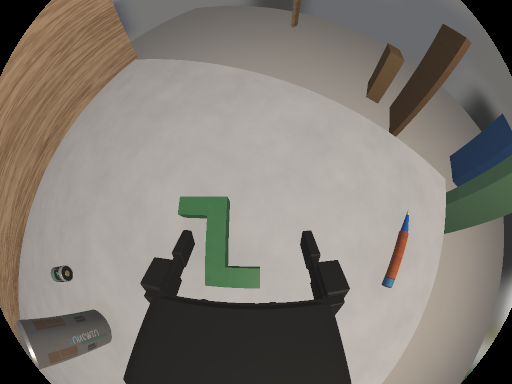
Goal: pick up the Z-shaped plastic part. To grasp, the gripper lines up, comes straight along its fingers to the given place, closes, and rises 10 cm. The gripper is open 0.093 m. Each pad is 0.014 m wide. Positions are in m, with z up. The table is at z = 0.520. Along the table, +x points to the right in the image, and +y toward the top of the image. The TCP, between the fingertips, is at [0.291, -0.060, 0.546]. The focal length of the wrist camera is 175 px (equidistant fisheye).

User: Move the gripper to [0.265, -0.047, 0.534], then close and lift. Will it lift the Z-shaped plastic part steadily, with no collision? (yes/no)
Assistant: yes
